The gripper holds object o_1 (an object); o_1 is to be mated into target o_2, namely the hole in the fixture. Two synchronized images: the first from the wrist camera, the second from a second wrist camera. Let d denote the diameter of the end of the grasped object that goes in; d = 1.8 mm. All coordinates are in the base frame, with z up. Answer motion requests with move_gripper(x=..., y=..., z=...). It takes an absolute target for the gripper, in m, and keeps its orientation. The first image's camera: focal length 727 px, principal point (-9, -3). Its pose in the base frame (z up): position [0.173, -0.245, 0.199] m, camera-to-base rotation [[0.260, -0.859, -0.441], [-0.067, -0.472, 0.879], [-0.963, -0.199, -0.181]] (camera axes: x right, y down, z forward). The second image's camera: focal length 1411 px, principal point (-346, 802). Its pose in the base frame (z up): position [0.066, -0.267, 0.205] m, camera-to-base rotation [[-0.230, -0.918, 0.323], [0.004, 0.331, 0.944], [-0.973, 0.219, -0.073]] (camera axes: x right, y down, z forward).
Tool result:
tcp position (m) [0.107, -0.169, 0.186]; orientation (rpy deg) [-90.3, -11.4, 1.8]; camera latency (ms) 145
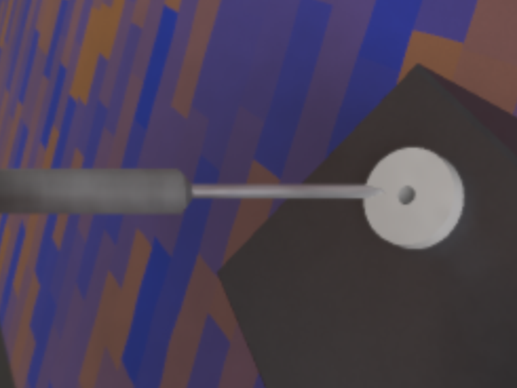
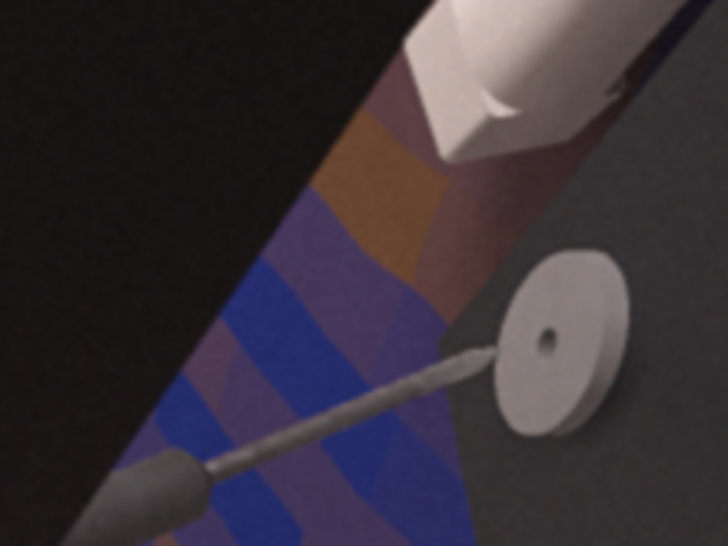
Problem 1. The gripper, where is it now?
[0.107, -0.169, 0.186]
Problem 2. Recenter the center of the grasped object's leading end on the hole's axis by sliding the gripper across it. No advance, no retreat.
move_gripper(x=0.108, y=-0.169, z=0.186)
